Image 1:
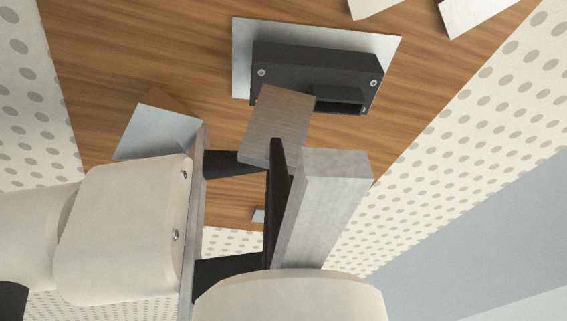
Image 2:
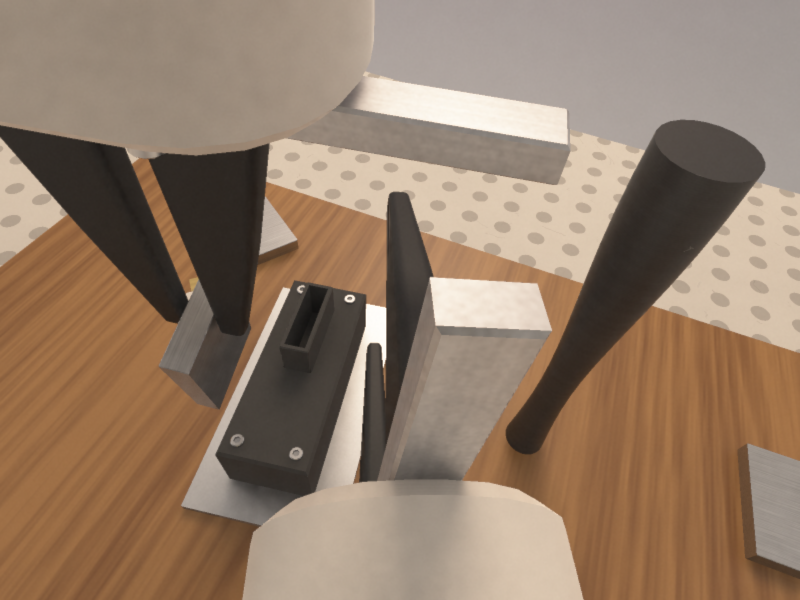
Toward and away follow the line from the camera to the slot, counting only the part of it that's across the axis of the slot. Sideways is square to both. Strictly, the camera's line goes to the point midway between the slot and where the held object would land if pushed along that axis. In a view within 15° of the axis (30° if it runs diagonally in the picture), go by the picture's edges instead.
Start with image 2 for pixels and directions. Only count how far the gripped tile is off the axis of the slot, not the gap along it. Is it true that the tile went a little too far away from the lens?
No
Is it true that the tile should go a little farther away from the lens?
Yes
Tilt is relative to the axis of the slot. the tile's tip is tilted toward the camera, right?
no
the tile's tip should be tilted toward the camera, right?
yes
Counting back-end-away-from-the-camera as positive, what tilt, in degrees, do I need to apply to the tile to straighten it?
17 degrees
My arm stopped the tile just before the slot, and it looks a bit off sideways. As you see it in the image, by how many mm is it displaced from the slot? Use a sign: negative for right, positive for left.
+28.8 mm
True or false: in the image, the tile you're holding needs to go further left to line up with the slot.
False
